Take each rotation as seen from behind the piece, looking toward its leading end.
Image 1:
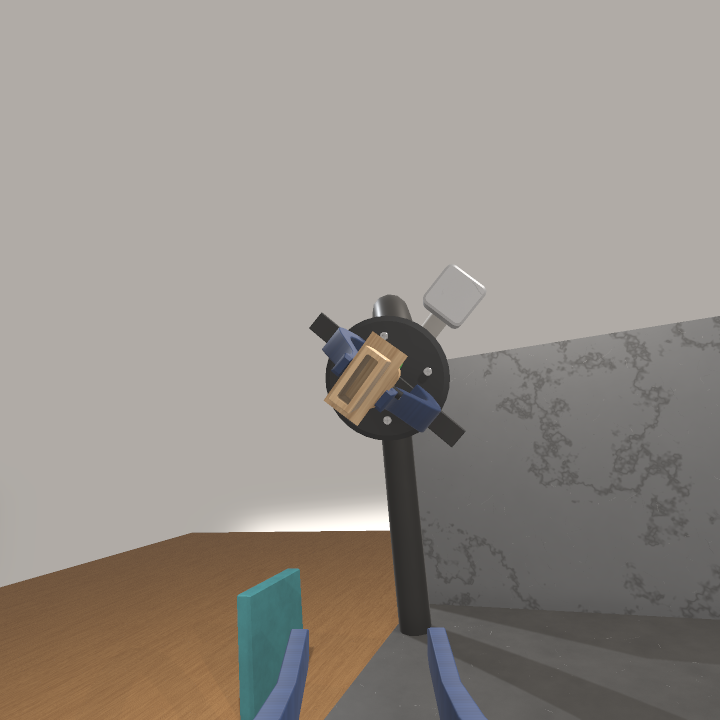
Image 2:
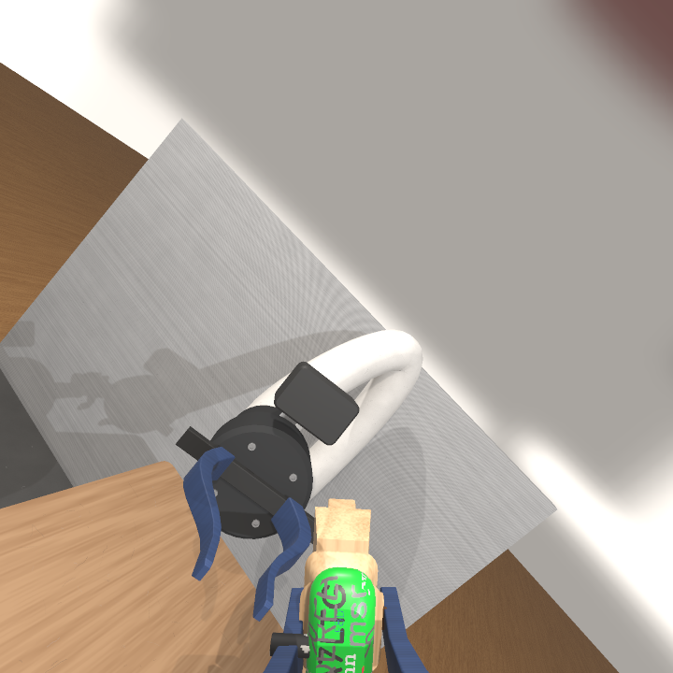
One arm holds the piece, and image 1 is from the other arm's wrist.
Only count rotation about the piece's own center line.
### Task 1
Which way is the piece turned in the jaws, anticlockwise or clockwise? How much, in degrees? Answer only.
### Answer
clockwise, 4 deg
